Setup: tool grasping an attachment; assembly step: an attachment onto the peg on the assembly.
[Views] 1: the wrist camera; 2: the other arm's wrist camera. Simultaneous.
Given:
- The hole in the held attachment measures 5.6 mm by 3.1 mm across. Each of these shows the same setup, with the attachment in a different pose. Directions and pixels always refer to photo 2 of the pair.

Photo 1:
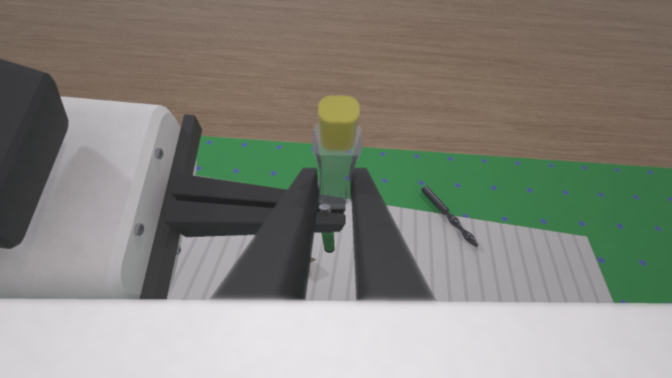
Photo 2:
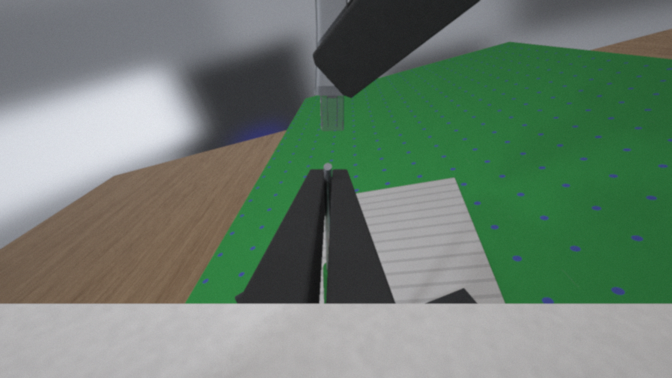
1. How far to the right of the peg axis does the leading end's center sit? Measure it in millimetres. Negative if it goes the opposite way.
1.7
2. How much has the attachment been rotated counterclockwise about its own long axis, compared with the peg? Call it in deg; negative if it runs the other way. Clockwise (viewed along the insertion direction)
0
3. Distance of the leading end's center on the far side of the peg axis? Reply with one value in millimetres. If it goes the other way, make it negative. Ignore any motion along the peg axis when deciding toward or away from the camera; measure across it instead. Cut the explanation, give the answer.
4.7
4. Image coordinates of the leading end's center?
(332, 126)

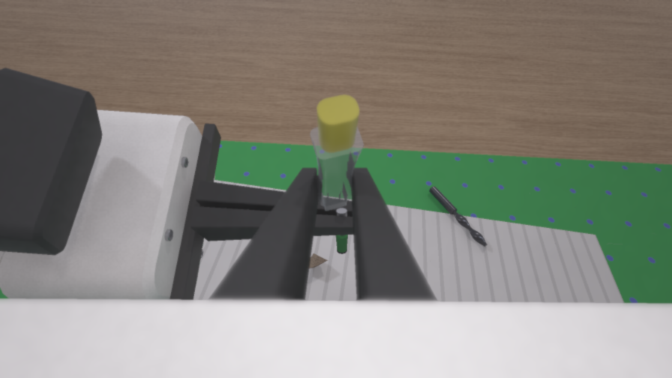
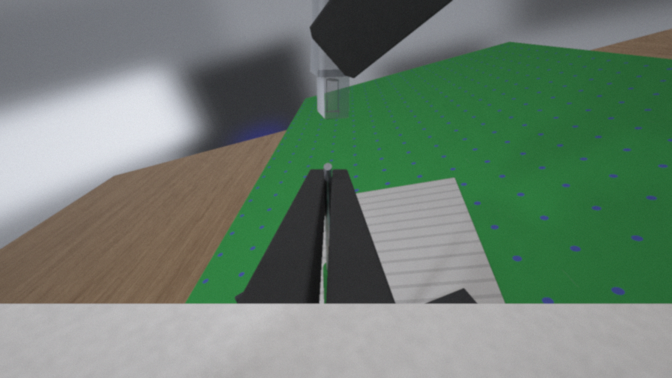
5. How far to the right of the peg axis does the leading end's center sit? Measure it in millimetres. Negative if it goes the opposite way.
1.7
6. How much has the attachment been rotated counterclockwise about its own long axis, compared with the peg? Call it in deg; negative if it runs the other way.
16
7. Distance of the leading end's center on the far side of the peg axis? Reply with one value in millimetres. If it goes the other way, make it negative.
-3.4
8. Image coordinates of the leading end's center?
(332, 114)

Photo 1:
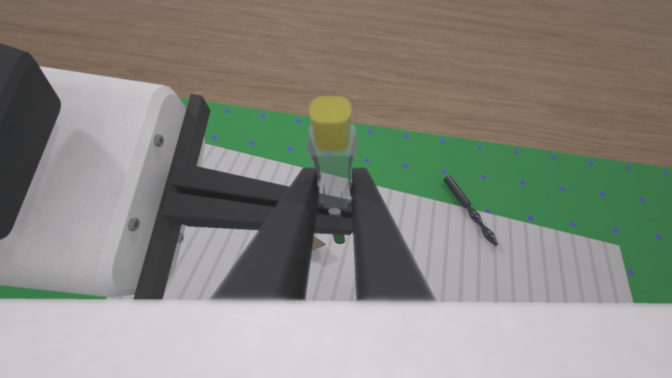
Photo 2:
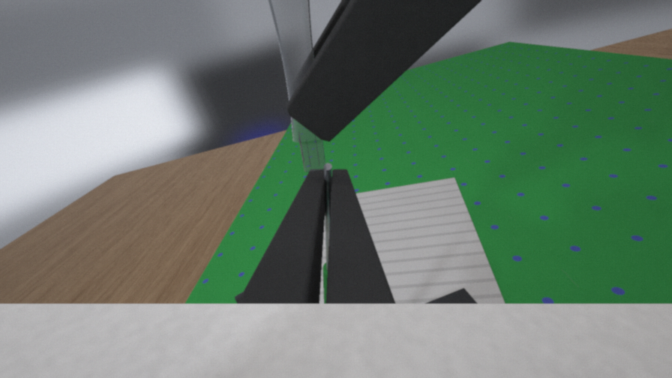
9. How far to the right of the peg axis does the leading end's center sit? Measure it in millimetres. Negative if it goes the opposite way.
-4.2
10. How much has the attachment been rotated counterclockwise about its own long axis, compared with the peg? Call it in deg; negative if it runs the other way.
6
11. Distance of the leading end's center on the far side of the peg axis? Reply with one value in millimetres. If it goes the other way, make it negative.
0.2
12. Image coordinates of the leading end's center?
(314, 165)

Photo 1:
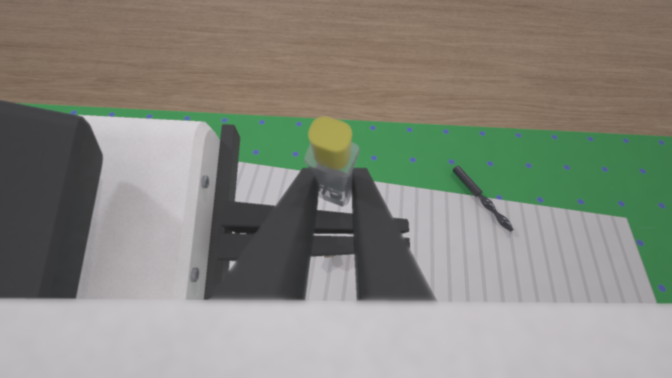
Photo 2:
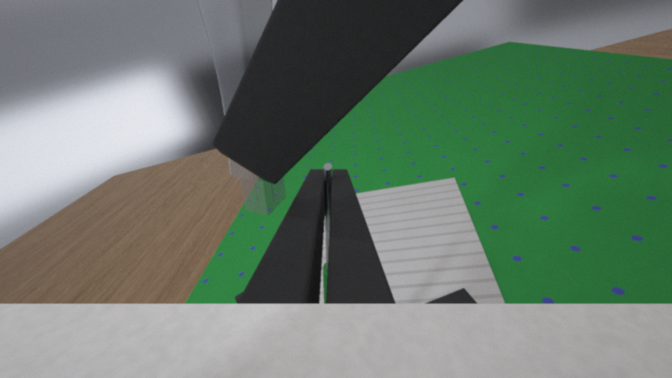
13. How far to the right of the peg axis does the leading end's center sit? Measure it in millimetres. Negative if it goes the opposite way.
-18.7
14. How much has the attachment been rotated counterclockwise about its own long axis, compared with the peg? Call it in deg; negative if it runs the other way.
-20
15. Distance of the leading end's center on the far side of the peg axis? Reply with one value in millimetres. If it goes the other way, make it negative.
-20.3
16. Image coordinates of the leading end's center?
(266, 203)

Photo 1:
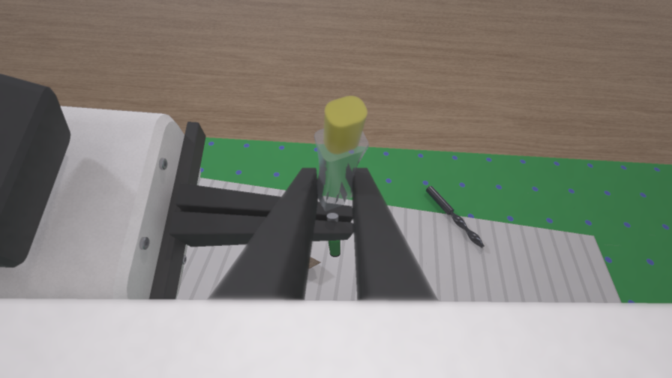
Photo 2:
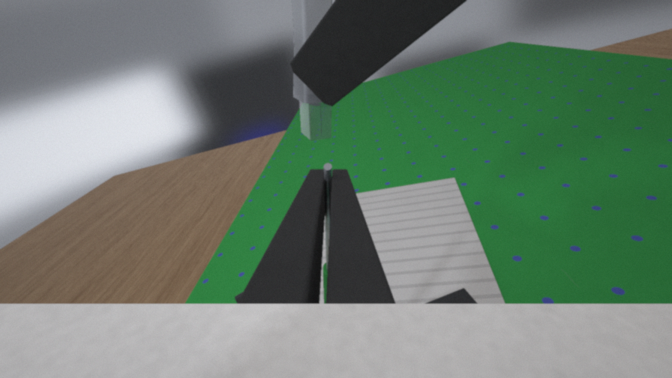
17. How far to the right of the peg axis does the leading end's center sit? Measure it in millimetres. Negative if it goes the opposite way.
-3.5
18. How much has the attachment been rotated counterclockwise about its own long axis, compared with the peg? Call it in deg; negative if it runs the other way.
23
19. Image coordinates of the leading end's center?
(316, 135)

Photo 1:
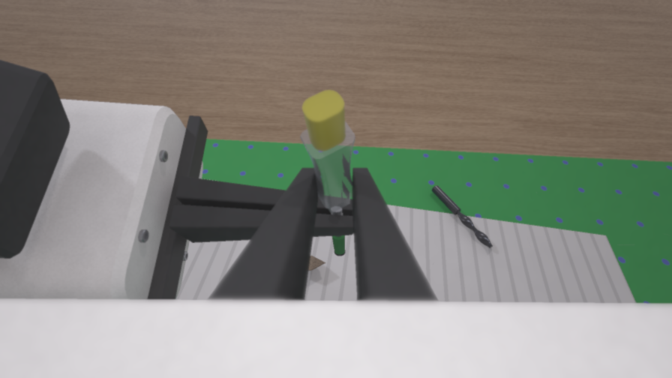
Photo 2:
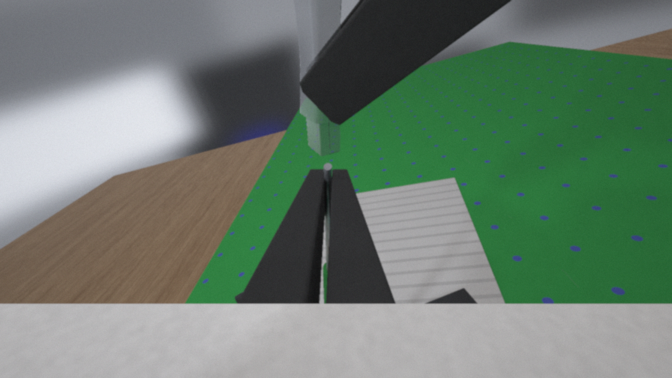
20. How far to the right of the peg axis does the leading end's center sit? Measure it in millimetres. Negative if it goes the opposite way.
-1.1
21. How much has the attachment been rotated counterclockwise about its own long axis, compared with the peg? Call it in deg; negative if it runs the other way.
30
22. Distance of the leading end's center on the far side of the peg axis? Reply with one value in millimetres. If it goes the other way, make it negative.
0.5
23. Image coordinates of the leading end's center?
(324, 148)
